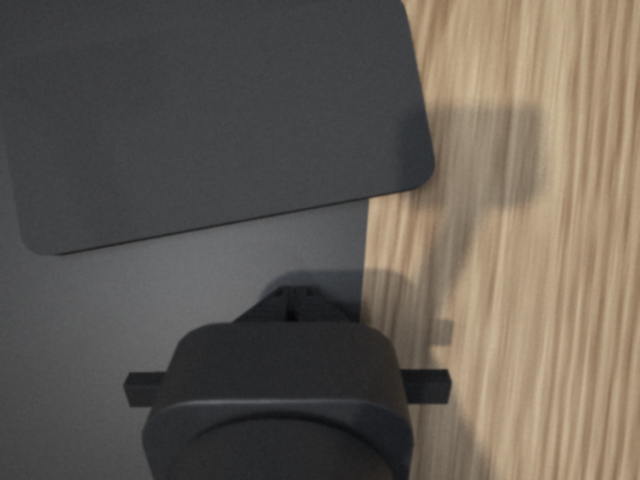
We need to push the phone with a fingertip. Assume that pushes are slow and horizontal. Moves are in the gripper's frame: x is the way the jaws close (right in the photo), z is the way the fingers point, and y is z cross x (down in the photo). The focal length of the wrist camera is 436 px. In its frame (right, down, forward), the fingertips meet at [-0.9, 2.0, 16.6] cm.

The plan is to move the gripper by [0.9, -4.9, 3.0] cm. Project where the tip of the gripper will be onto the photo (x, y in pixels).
[317, 142]

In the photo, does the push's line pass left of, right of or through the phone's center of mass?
Right of it

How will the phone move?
It slides, and turns counterclockwise by about 15° (seen from above).

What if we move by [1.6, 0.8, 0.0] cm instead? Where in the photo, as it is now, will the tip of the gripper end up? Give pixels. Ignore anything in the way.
[338, 308]

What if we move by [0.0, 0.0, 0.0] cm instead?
[295, 292]

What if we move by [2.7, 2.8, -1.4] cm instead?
[368, 371]
